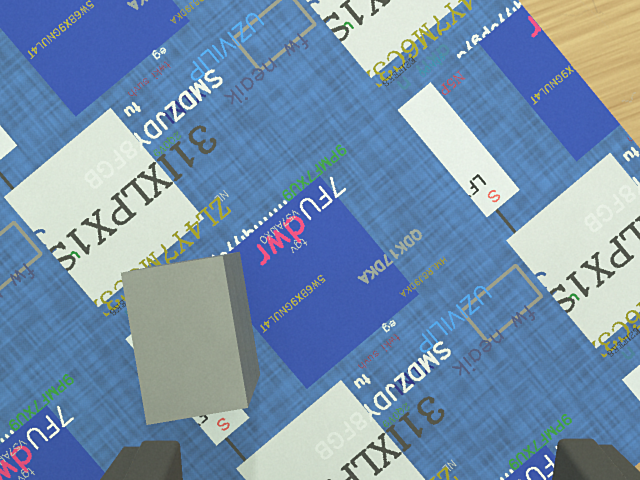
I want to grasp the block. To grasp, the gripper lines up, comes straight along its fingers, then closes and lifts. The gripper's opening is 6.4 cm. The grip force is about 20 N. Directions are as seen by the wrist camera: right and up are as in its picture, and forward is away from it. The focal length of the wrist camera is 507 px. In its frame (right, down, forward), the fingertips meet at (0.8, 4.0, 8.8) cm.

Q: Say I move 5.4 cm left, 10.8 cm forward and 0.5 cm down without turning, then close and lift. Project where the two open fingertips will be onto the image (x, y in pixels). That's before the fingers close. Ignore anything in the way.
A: (118, 355) and (284, 355)

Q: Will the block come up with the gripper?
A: Yes.

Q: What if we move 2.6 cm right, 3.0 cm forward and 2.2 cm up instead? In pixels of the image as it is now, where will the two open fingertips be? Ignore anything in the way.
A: (331, 318) and (605, 318)

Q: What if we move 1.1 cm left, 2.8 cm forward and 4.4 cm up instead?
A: (167, 222) and (447, 222)
